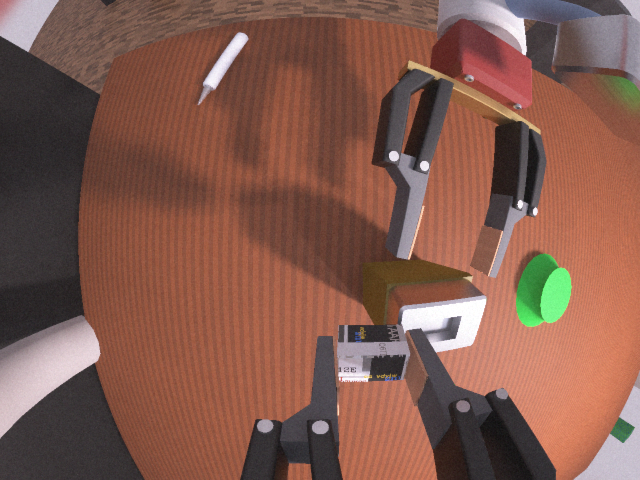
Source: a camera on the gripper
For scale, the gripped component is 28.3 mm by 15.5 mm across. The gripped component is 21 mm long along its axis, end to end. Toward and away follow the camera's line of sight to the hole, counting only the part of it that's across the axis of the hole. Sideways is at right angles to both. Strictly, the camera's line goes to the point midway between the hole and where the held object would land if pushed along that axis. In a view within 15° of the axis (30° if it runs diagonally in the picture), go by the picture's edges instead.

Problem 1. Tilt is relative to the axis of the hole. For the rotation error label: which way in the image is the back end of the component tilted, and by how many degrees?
Left, 5.6°
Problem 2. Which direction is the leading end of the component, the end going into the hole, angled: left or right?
right
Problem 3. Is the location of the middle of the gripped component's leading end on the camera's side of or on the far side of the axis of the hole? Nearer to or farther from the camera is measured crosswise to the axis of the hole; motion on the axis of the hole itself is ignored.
camera's side
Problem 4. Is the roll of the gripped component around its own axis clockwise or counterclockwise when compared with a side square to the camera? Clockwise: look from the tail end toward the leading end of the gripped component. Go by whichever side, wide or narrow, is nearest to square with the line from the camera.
clockwise
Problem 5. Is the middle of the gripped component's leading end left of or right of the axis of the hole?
left
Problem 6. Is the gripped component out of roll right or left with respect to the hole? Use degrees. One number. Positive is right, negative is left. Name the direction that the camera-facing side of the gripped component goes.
+0.1
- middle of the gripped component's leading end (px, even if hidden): (369, 337)
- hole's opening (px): (436, 331)
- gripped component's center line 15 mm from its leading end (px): (371, 360)
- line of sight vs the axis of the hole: 46.4°
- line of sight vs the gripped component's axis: 40.8°
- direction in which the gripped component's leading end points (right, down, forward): [0.10, -0.32, 0.94]
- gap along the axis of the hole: 8.4 mm
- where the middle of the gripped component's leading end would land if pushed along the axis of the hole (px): (366, 326)
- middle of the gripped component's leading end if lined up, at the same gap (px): (442, 340)
